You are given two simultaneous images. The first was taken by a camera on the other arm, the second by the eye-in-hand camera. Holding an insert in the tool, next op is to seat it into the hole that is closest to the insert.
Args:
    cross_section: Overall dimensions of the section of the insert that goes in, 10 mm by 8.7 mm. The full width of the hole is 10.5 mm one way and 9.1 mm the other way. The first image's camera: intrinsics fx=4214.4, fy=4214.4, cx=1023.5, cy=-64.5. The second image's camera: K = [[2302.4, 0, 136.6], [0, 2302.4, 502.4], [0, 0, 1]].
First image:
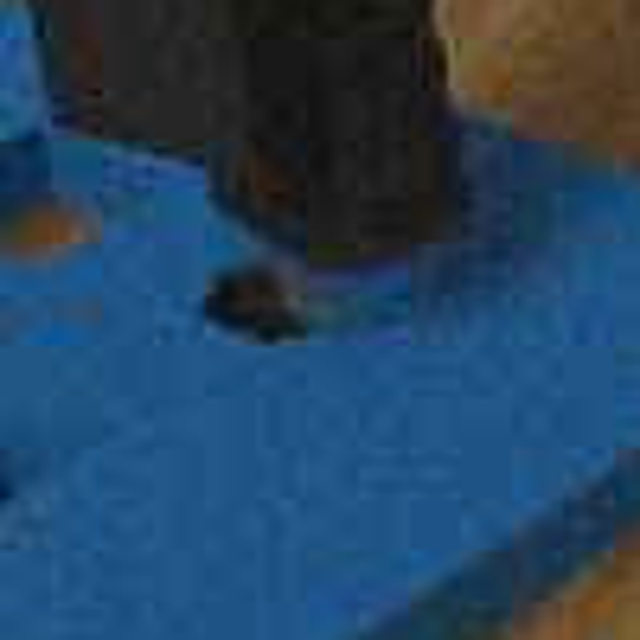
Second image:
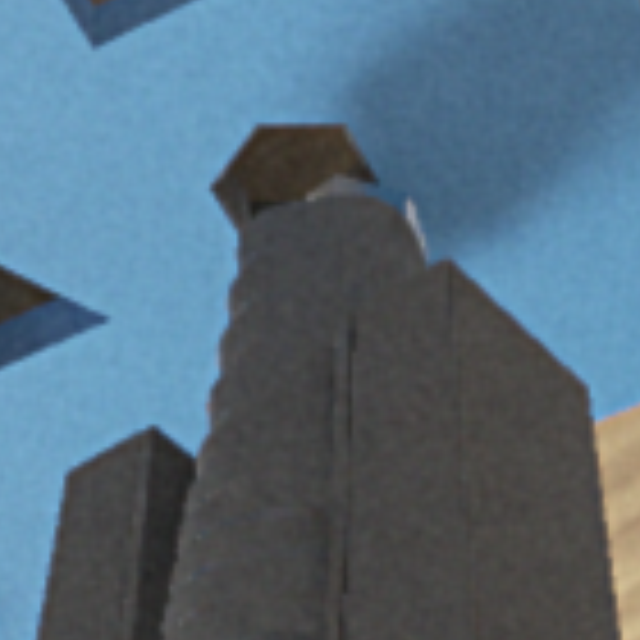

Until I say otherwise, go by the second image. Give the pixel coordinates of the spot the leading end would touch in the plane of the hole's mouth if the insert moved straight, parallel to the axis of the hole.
[354, 224]
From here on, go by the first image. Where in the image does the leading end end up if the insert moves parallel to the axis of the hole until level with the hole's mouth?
[364, 302]
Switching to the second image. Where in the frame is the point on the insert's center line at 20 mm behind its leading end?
[327, 437]
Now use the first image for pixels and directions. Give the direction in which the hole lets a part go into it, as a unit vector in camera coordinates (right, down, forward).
[-0.01, 0.90, 0.43]
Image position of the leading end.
[363, 289]
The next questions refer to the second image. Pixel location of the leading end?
[355, 231]
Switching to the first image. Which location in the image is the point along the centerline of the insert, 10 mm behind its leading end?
[333, 157]
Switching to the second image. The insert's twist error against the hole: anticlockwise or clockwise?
The twist error is clockwise.
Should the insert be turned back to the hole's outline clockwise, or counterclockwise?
counterclockwise
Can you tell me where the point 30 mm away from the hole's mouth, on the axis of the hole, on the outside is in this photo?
[325, 484]
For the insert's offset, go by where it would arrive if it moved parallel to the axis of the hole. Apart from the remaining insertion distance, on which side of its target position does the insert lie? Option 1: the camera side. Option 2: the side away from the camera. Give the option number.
2
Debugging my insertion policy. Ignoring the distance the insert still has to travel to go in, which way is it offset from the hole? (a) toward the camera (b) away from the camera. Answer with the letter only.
b
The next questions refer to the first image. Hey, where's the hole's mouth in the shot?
[287, 295]
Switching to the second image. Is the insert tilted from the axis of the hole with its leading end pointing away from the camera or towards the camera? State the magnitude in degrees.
3 degrees towards
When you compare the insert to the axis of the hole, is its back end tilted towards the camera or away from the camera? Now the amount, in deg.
3 degrees away
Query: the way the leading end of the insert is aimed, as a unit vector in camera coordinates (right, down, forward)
[0.15, -0.70, 0.70]
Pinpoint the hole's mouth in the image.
[296, 189]
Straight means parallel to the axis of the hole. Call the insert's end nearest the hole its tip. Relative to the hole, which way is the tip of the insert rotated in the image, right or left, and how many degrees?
Right, 9 degrees
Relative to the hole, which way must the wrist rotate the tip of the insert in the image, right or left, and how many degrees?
Left, 9 degrees
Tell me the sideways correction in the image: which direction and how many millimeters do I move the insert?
Left, 3.5 mm
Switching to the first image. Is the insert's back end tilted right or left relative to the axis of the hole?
Left
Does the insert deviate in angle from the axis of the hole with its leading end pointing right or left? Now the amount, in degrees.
7 degrees right
